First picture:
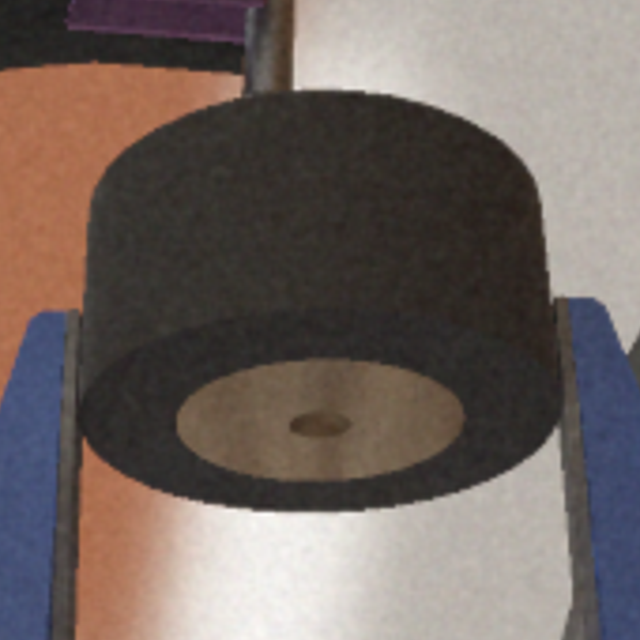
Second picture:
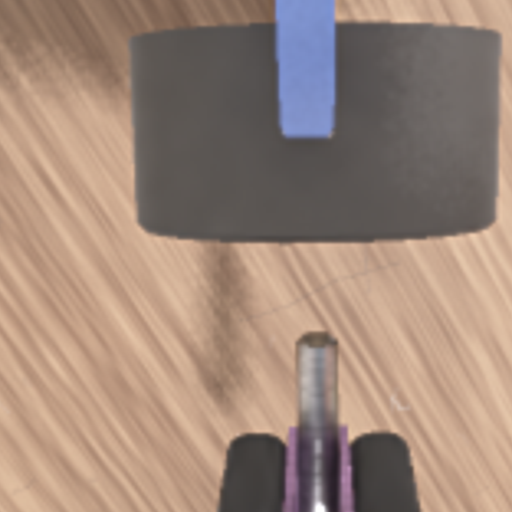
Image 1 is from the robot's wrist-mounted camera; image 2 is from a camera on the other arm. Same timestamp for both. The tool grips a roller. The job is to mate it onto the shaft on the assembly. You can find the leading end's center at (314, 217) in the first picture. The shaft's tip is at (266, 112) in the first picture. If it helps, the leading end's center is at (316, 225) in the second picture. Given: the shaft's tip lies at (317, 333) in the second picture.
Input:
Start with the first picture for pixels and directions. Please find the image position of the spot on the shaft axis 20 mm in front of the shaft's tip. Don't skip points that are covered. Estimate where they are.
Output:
(257, 305)
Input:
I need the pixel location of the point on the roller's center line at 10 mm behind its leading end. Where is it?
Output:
(317, 318)
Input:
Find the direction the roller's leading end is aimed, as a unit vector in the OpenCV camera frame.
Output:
[-0.02, -0.89, 0.45]
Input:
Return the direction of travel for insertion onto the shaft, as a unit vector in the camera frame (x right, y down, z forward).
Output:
[0.02, -0.89, 0.45]
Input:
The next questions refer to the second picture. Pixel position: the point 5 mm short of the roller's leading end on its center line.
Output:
(316, 180)
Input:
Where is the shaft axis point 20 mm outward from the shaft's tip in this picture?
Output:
(315, 147)
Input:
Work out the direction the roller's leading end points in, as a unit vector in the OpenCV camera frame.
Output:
[0.01, 0.98, 0.20]
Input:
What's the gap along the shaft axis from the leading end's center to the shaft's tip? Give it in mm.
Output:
11.2 mm
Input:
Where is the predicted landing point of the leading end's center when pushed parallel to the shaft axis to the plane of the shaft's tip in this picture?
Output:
(317, 324)
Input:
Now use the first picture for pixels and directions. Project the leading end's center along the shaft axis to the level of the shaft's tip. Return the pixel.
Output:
(317, 113)
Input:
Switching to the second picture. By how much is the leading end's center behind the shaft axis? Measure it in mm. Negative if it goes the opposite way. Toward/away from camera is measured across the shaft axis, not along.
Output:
+4.7
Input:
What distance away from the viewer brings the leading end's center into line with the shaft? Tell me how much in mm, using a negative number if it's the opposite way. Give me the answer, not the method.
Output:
-4.7
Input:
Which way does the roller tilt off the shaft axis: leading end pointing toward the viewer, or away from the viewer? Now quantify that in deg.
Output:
2.5 degrees toward
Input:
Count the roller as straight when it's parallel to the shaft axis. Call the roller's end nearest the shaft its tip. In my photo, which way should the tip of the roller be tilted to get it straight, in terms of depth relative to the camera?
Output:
Away from the camera
